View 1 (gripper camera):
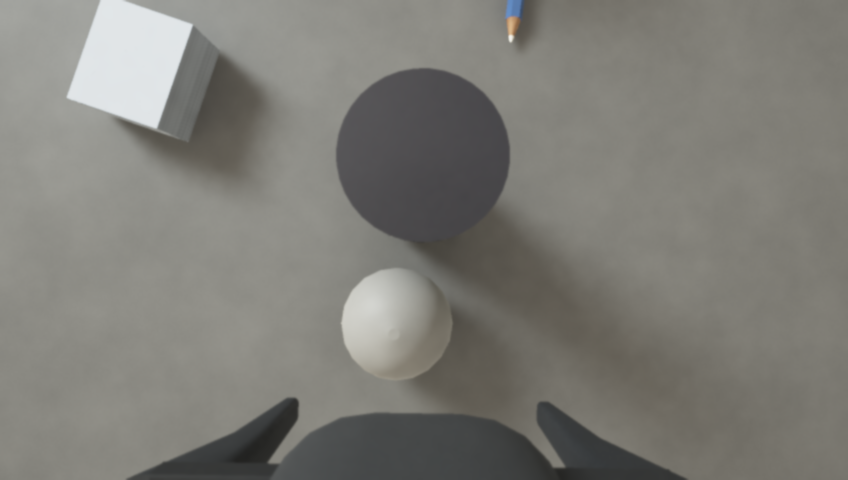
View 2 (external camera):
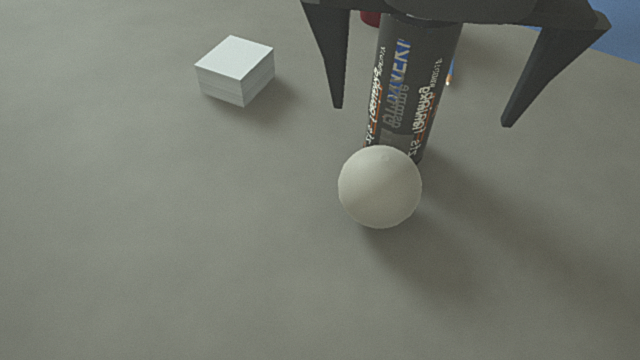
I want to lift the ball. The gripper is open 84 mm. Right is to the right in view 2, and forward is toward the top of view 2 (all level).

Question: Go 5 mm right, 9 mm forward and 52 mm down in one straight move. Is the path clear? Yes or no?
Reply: Yes
